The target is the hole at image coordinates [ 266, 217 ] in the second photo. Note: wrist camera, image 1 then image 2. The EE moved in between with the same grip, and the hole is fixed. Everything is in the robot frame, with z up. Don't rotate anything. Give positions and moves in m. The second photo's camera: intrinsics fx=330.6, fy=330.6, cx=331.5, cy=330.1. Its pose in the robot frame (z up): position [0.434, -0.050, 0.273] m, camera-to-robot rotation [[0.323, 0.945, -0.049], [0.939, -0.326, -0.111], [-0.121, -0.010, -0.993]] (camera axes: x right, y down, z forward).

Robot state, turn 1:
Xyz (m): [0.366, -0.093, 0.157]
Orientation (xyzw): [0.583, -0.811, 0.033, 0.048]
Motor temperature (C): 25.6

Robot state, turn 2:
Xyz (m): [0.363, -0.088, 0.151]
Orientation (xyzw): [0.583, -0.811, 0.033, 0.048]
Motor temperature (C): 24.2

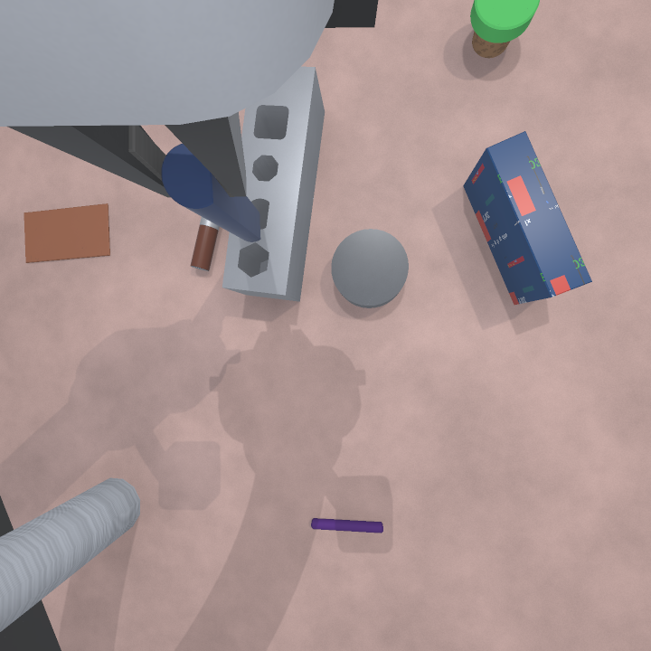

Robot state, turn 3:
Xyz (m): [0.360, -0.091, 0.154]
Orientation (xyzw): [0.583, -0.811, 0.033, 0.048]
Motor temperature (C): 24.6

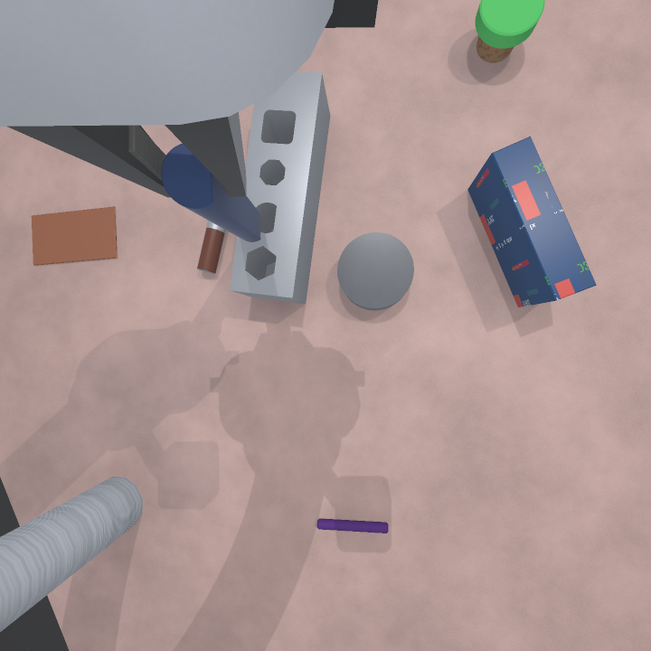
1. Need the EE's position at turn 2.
[0.363, -0.088, 0.151]
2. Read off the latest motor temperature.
24.6 C
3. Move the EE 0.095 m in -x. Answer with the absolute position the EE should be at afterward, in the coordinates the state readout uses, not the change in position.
[0.265, -0.091, 0.154]
